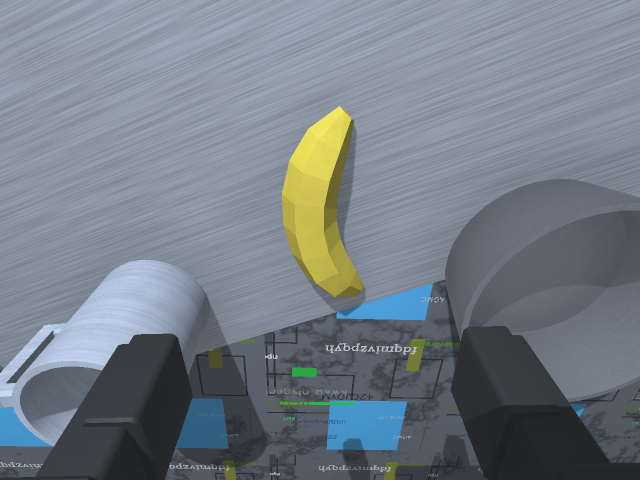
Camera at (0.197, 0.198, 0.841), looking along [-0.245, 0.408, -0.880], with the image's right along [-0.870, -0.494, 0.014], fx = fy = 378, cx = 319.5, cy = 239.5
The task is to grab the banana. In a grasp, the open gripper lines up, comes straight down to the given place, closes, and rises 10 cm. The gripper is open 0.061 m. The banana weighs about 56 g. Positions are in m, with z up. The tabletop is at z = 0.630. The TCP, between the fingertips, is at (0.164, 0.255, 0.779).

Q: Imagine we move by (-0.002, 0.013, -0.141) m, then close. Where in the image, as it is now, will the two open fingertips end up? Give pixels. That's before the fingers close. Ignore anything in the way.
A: (255, 191) and (361, 189)

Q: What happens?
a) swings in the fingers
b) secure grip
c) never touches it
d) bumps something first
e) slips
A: b

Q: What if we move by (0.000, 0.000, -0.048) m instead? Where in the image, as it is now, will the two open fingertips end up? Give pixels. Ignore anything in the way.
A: (228, 256) and (408, 252)

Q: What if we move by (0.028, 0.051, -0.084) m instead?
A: (144, 275) and (277, 272)
